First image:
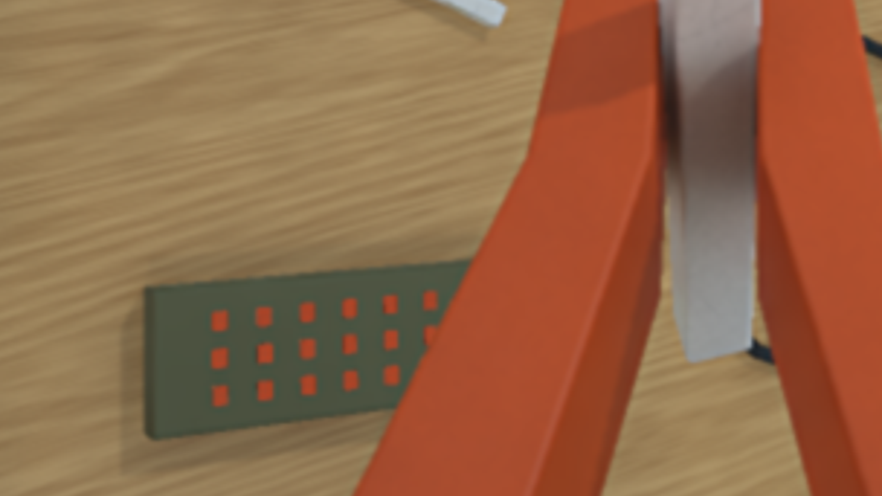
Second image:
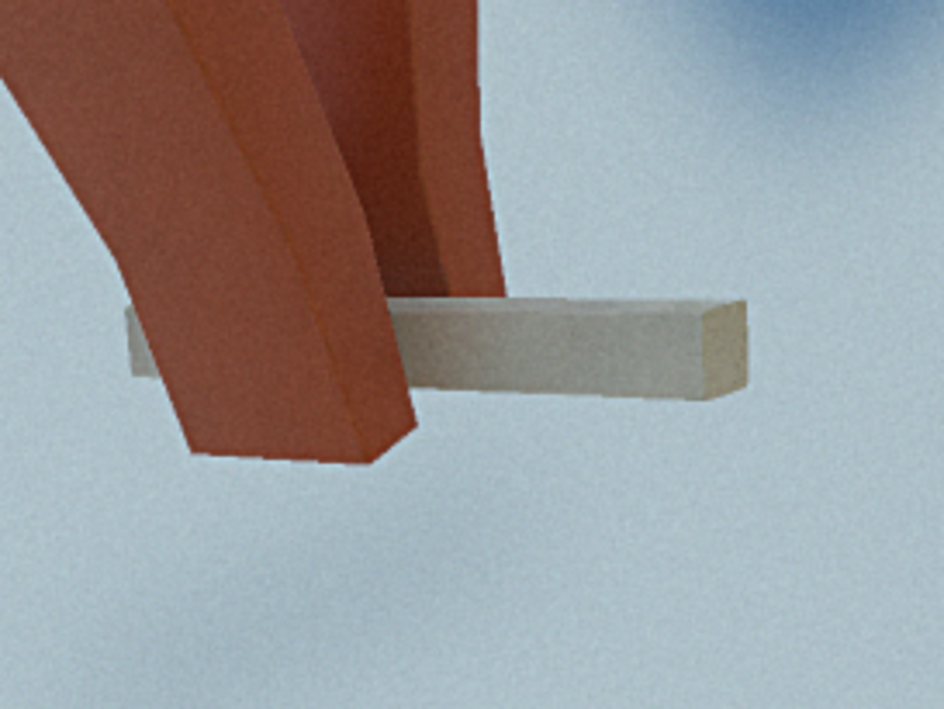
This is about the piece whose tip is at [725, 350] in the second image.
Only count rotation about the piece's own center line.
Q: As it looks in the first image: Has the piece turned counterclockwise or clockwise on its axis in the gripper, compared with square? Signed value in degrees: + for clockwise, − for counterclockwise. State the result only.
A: -16

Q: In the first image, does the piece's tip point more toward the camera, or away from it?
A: Away

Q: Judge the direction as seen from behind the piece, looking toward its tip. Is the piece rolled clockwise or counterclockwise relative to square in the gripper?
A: Counterclockwise

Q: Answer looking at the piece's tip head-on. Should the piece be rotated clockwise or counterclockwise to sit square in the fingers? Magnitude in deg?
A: Counterclockwise, 16 deg
